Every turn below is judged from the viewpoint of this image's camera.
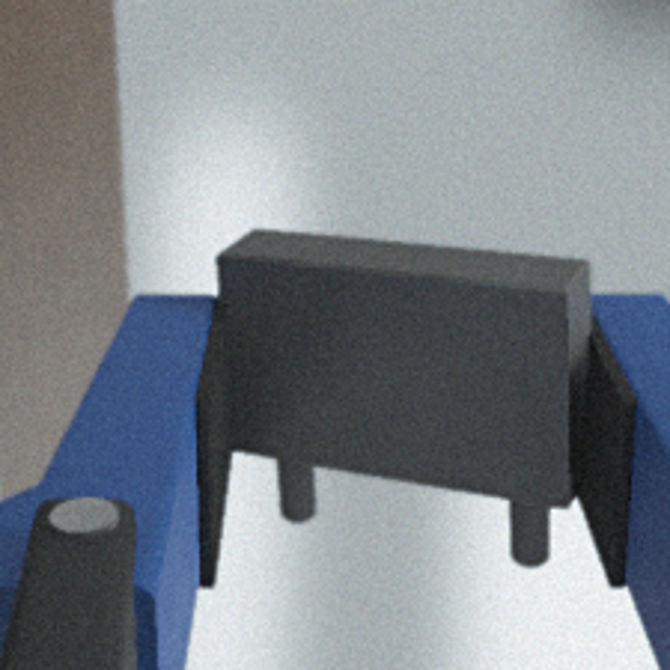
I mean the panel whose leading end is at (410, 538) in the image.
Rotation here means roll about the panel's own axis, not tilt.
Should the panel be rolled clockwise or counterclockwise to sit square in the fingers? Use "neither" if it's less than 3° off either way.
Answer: counterclockwise
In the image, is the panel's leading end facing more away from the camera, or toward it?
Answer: away
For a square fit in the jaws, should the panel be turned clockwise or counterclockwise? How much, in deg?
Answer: counterclockwise, 25°
